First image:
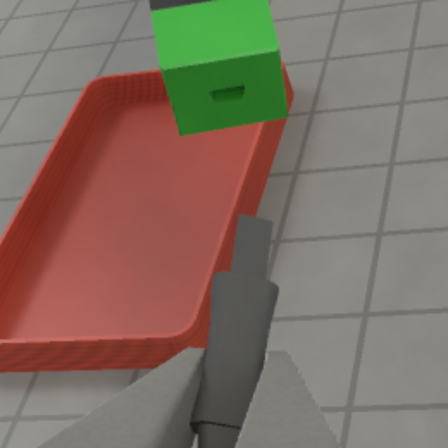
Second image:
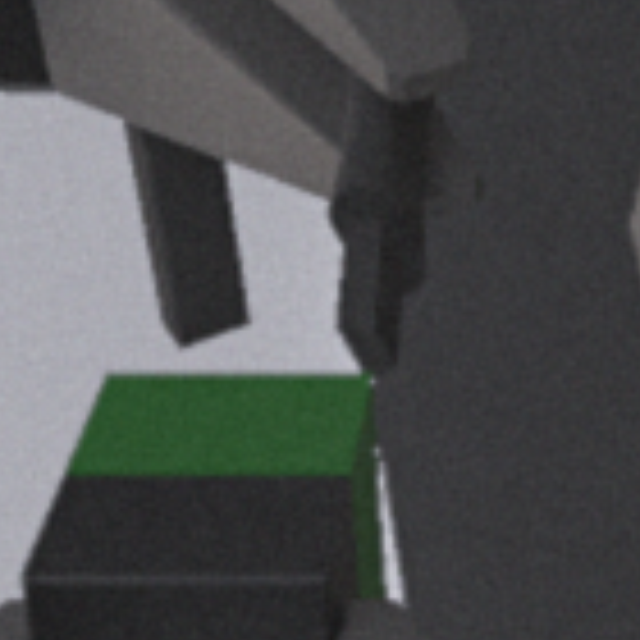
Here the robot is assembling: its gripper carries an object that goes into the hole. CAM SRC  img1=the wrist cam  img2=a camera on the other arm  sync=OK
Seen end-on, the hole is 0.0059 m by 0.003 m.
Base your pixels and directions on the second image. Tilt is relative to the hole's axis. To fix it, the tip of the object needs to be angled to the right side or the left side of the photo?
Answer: It needs to be angled to the left side.

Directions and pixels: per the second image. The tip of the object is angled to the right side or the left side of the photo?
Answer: It is angled to the right side.
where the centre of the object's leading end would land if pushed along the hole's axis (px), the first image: (232, 115)
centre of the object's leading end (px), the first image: (254, 221)
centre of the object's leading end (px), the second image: (368, 351)
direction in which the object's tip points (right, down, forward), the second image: [0.02, 0.75, -0.66]

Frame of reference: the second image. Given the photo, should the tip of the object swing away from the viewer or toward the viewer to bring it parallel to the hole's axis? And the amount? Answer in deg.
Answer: 15° toward

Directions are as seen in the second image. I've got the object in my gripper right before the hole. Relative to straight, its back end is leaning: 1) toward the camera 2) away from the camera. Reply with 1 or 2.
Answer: 1
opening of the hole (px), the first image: (227, 95)
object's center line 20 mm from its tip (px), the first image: (239, 332)
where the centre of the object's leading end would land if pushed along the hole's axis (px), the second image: (332, 509)
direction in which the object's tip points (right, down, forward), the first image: [0.04, -0.87, 0.49]
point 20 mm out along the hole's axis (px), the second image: (295, 364)
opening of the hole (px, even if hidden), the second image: (254, 508)

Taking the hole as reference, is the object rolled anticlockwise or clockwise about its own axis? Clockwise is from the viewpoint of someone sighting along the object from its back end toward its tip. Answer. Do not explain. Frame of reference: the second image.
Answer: clockwise
